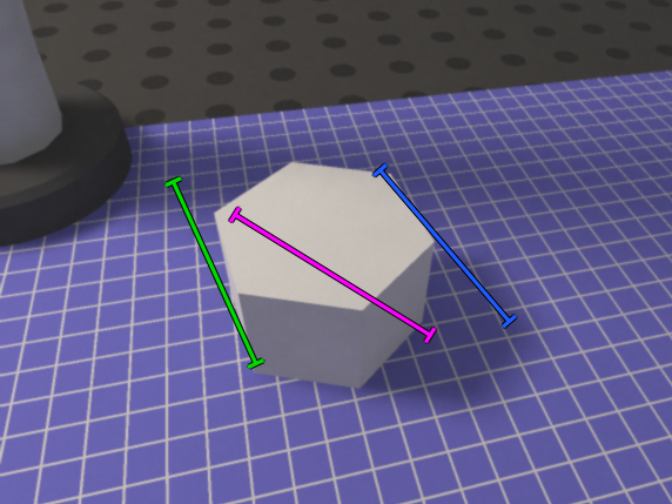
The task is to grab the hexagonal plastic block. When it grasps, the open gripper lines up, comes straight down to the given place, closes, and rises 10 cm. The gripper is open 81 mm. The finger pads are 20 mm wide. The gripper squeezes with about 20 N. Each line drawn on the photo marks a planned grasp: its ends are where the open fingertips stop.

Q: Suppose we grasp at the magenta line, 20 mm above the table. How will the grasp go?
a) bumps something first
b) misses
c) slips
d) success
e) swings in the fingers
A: d
